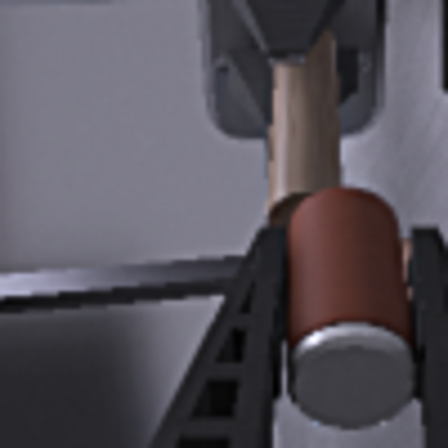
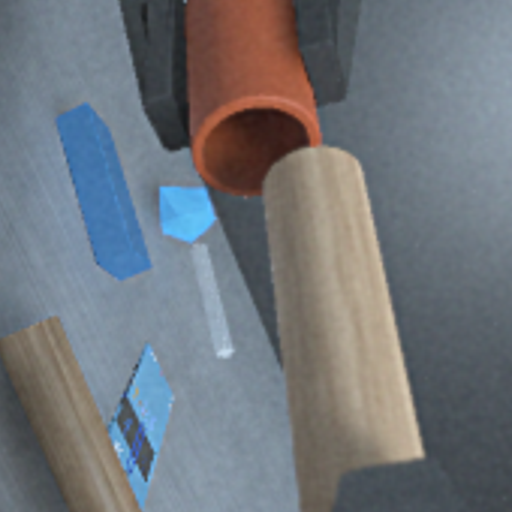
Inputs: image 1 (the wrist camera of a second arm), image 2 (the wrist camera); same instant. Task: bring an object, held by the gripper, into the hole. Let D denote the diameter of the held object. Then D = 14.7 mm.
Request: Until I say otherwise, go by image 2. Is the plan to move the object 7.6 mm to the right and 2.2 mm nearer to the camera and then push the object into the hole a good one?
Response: Not yet. That move goes the wrong way. Shift the object 7.6 mm to the left and 2.2 mm nearer to the camera. Then guide it straight in.
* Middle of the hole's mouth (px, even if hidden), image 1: (344, 231)
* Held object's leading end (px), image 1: (305, 224)
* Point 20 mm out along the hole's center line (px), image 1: (341, 171)
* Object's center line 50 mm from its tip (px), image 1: (306, 97)
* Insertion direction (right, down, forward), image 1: [0.04, 0.54, -0.84]
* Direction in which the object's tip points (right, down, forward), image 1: [0.04, 0.54, -0.84]
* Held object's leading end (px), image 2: (312, 185)
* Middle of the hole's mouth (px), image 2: (255, 151)
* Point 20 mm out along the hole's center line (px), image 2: (266, 249)
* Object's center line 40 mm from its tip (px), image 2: (350, 418)
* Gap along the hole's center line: 7.1 mm
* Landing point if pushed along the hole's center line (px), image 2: (306, 152)
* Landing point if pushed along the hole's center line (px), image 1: (305, 247)
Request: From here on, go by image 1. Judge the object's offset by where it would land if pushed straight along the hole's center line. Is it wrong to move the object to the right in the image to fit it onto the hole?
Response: No
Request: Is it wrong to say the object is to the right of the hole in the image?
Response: Yes
